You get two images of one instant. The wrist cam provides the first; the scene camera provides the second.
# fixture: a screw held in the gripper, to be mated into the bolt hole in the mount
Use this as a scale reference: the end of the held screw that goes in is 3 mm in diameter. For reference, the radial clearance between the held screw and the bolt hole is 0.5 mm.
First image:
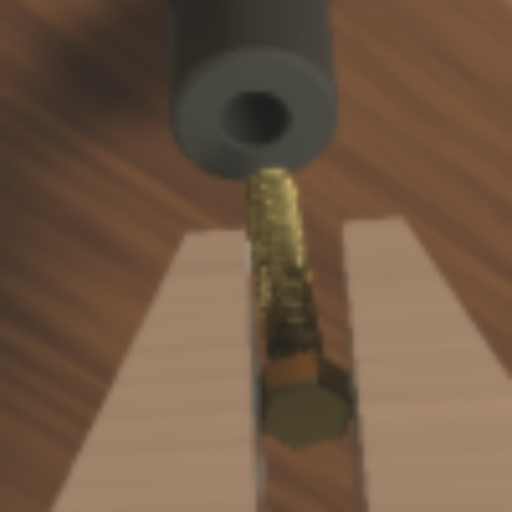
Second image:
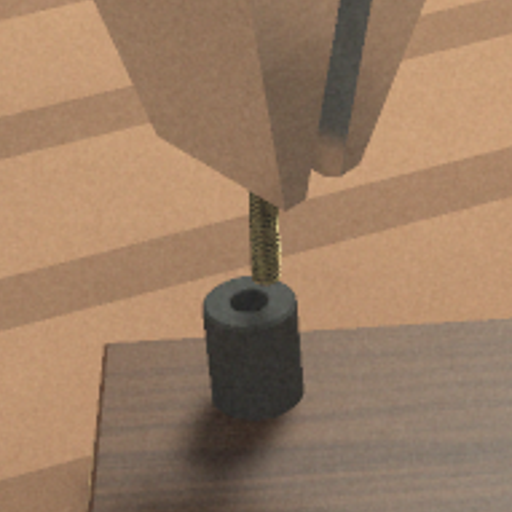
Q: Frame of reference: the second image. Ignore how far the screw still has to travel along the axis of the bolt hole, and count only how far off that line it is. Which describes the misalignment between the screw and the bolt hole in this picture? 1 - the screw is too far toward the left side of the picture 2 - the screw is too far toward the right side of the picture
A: 2
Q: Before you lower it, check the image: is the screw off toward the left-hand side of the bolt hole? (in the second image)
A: No
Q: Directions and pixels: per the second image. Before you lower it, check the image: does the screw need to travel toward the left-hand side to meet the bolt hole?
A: Yes
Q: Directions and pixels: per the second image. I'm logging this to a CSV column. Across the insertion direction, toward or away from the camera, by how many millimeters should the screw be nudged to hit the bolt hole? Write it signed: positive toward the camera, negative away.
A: -1.3
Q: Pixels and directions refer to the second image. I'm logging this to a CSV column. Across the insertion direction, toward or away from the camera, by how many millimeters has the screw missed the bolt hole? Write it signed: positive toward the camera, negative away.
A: 1.3
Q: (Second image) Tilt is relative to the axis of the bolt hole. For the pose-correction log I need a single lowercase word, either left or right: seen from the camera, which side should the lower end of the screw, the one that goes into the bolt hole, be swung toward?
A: right
